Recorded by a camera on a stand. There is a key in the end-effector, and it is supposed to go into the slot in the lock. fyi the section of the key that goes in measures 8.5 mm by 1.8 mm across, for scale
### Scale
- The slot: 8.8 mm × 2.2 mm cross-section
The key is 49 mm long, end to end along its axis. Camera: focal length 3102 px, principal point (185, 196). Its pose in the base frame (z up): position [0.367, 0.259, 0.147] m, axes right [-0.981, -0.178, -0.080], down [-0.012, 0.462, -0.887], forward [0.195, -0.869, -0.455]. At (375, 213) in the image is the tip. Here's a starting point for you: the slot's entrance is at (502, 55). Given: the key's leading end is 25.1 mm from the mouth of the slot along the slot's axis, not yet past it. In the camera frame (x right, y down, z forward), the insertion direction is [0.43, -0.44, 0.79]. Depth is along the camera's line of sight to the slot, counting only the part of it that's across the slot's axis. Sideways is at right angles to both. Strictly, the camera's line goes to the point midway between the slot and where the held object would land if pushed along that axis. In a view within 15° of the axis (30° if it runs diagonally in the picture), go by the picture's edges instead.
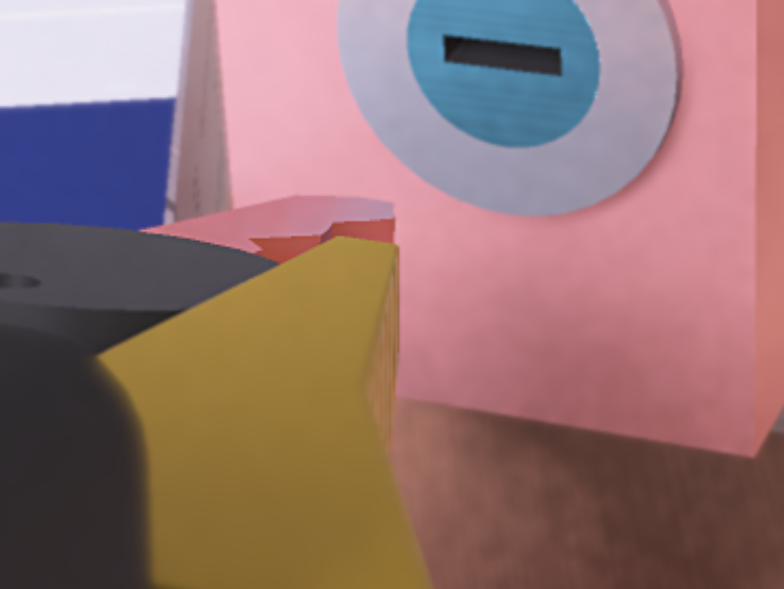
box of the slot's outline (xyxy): [443, 34, 562, 76]
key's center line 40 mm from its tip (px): (45, 296)
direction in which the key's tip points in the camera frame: [0.49, -0.10, 0.87]
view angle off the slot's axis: 32.2°
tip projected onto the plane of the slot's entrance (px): (511, 54)
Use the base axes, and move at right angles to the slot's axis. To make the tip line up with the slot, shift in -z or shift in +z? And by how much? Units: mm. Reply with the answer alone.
-z, 0.1 mm
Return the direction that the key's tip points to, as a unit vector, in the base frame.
[-0.31, -0.89, -0.34]
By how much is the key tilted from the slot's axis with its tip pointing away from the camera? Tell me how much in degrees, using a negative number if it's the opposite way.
13.7
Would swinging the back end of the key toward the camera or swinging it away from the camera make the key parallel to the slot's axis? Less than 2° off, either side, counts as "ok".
away
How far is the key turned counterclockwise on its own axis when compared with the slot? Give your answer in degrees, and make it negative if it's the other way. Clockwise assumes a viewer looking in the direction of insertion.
0.5
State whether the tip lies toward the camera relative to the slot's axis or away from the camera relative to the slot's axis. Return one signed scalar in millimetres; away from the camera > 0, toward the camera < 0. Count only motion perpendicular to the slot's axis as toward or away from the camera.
-0.5
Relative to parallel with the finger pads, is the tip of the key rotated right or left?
right
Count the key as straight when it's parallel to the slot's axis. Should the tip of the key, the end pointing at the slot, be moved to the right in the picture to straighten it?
No
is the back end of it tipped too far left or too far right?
left
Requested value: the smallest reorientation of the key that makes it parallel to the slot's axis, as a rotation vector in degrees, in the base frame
[-19, 5, 4]
